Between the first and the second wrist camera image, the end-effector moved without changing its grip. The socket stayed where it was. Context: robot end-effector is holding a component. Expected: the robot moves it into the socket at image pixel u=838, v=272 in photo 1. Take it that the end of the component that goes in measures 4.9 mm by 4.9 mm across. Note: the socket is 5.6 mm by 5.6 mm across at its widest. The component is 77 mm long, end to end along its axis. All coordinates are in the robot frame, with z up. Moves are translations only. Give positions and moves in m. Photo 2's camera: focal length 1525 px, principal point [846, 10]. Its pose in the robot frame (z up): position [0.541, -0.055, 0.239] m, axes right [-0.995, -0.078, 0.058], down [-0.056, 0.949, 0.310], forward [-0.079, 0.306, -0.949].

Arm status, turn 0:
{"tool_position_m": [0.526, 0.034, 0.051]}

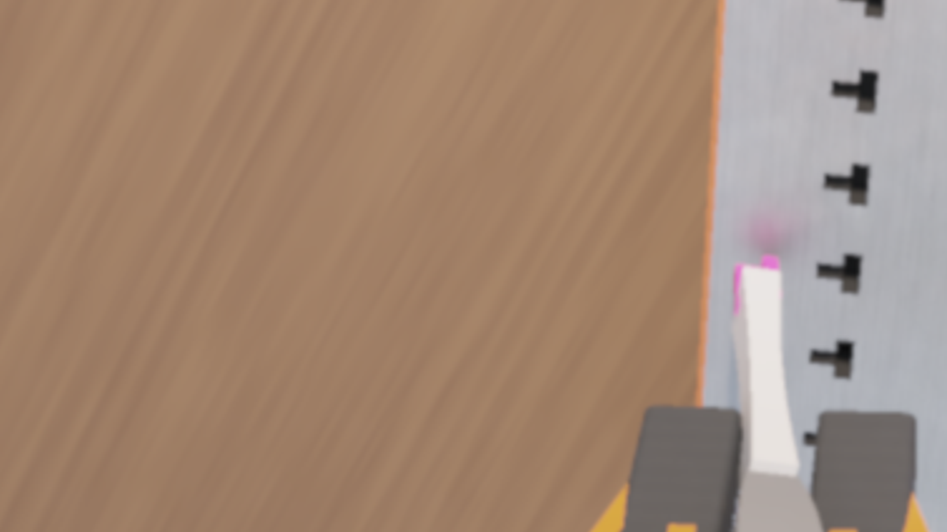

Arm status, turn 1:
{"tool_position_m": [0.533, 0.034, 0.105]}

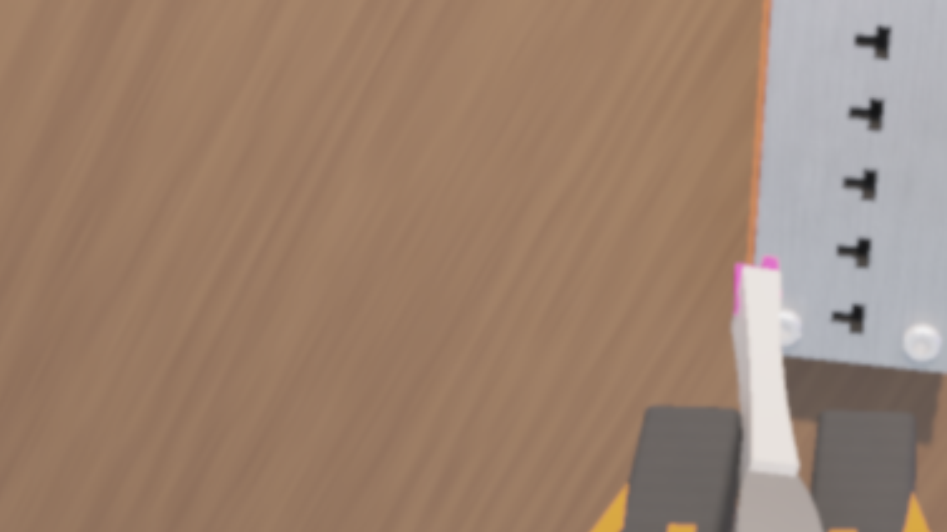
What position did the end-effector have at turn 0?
[0.526, 0.034, 0.051]
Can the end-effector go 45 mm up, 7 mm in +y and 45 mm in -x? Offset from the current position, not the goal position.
[-0.045, 0.007, 0.045]
